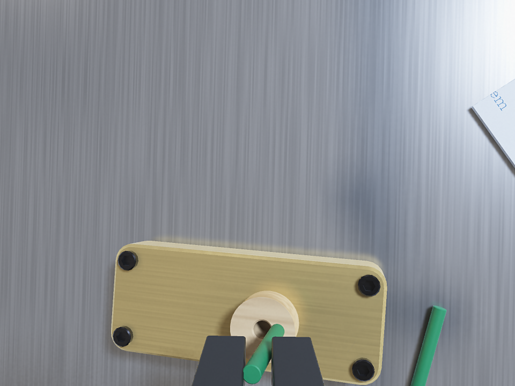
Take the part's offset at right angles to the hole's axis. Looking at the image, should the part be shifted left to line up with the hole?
Yes

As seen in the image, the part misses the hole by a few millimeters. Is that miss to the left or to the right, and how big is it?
To the right, 5.2 mm

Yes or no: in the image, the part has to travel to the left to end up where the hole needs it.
Yes

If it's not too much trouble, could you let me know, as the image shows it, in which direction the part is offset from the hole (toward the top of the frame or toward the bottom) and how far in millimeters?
Toward the top of the frame, 1.0 mm

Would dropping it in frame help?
Yes
